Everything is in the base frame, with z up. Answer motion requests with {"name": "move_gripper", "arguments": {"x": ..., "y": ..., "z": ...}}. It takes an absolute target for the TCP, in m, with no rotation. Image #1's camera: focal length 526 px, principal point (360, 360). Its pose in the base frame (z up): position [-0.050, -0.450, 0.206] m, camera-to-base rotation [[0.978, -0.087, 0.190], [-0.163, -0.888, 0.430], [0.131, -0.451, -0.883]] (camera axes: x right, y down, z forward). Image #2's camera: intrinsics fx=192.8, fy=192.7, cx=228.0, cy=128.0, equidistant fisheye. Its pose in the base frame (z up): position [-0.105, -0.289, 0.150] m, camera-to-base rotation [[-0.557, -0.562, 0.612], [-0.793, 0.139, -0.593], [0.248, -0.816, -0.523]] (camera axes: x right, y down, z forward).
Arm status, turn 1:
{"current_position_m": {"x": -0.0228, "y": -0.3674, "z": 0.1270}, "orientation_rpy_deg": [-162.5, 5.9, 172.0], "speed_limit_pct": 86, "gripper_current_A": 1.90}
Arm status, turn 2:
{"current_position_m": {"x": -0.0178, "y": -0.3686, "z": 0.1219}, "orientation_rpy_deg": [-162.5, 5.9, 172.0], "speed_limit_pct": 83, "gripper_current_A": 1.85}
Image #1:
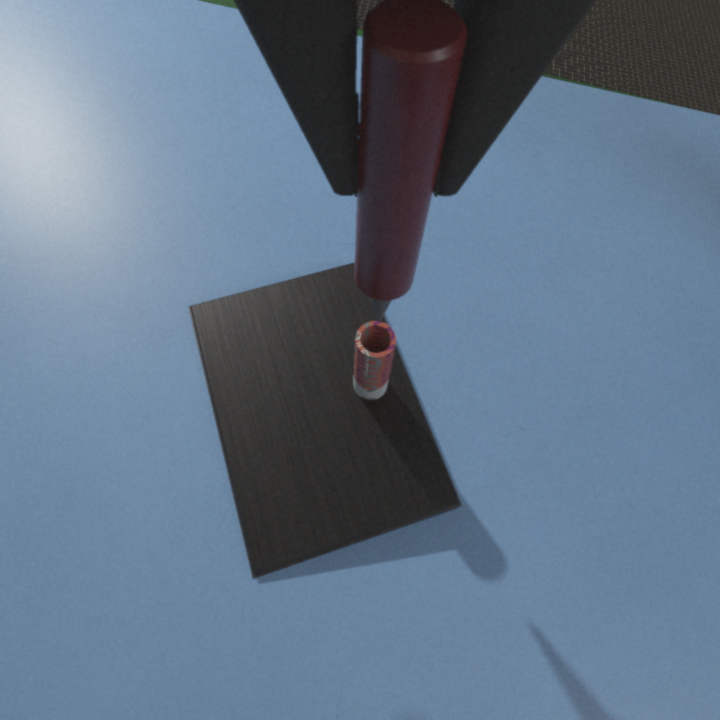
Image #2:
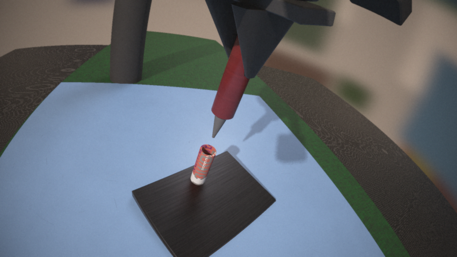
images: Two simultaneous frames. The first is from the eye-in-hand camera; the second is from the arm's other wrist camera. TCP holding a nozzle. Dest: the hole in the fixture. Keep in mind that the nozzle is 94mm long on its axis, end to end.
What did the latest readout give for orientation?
[-162.5, 5.9, 172.0]
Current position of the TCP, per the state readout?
{"x": -0.0178, "y": -0.3686, "z": 0.1219}
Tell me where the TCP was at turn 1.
{"x": -0.0228, "y": -0.3674, "z": 0.1270}
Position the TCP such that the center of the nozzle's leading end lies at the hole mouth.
{"name": "move_gripper", "arguments": {"x": -0.0163, "y": -0.3682, "z": 0.1072}}
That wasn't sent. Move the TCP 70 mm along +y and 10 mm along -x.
{"name": "move_gripper", "arguments": {"x": -0.0278, "y": -0.2986, "z": 0.1219}}
